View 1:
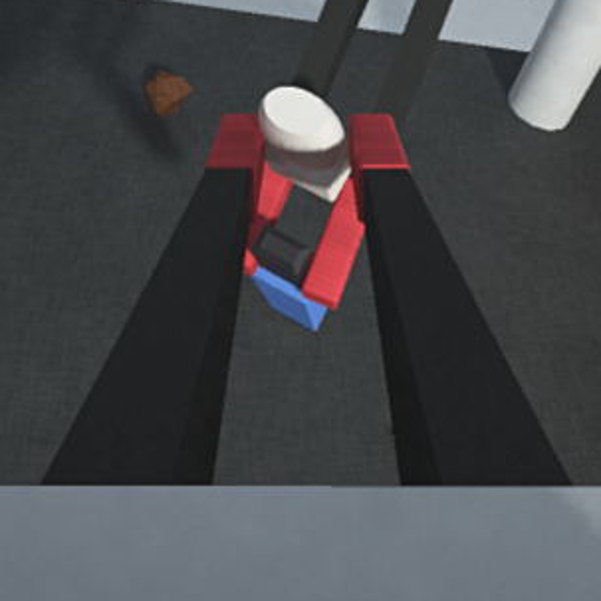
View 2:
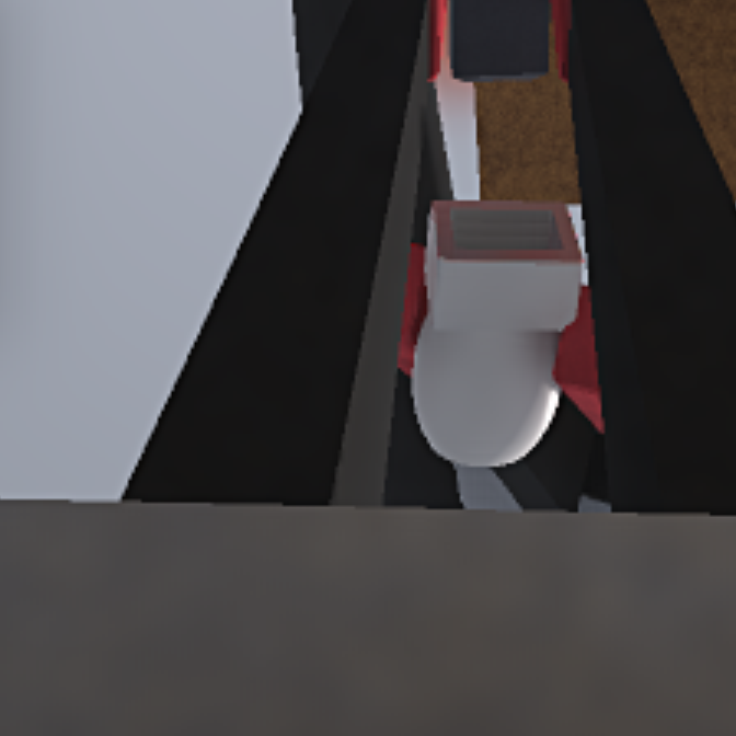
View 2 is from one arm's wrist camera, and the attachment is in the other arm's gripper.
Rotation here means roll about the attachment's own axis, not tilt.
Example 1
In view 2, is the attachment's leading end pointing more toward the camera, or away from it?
toward

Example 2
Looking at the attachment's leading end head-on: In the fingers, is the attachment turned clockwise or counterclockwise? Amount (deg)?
30 degrees counterclockwise

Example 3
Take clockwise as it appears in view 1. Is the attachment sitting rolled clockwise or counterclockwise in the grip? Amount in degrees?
30 degrees clockwise

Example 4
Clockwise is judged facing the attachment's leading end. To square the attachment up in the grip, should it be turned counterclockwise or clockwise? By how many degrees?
30 degrees clockwise
